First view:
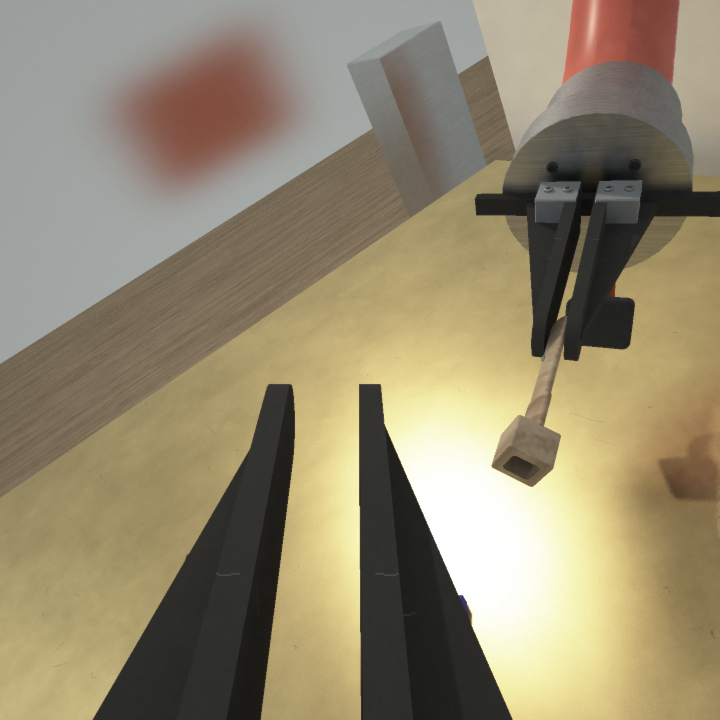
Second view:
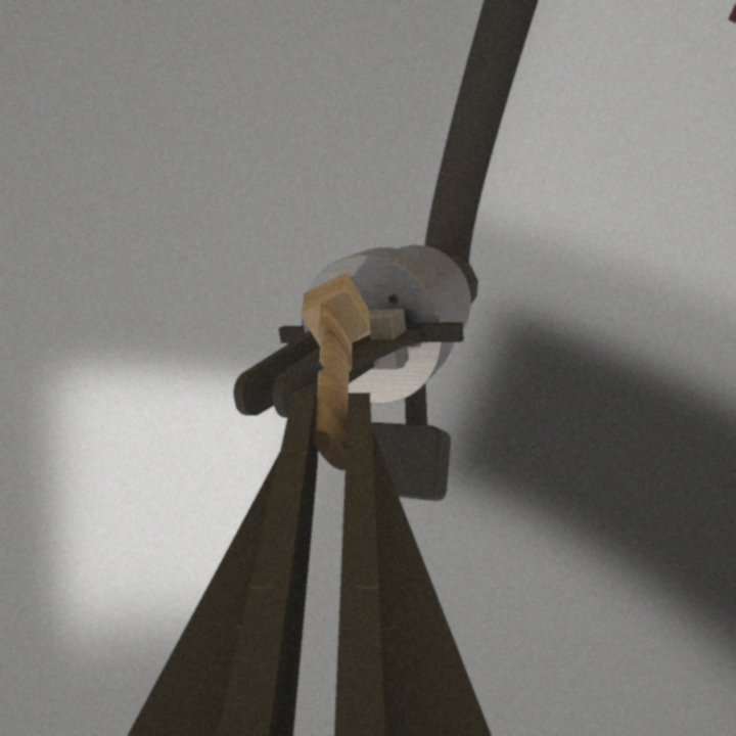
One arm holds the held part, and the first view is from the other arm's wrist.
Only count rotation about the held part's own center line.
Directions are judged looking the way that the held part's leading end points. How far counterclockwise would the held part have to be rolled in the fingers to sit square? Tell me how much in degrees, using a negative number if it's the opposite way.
-28
